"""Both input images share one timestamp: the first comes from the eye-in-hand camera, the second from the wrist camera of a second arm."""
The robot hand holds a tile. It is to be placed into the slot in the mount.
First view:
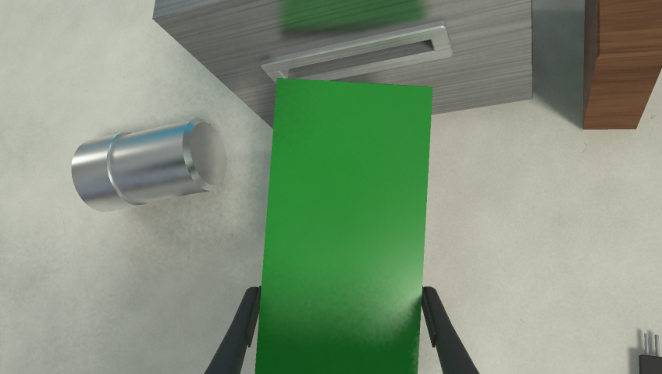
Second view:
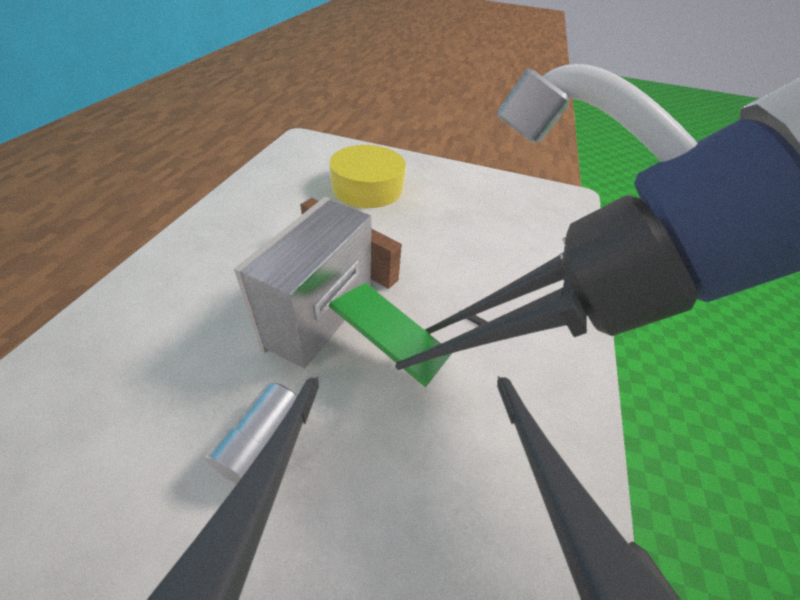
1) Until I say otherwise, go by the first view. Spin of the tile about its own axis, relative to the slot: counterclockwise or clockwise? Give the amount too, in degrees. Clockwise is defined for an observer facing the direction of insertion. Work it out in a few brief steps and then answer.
Across its tip, its midline runs from [277, 79] to [431, 88]
Matched to the slot, that would run from [285, 87] to [431, 80]
So it's rolled about 20° clockwise
Answer: clockwise, 20 degrees

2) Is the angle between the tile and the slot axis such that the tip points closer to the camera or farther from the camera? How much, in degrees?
closer, 16 degrees
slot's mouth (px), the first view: [354, 62]
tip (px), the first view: [354, 84]
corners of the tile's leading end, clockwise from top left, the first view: [276, 77], [432, 86], [430, 90], [278, 81]
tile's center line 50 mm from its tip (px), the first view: [343, 255]
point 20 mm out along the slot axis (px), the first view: [354, 122]
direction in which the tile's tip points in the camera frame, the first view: [0.07, -1.00, 0.07]
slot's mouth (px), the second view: [338, 289]
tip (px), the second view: [347, 293]
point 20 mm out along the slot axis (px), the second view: [362, 299]
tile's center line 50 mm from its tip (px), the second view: [401, 337]
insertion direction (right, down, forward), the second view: [-0.89, -0.38, 0.27]
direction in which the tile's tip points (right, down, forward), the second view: [-0.77, -0.61, 0.18]
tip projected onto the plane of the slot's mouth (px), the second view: [339, 289]
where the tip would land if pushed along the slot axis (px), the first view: [354, 61]

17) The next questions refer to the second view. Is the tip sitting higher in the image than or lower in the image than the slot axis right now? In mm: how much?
0.0 mm
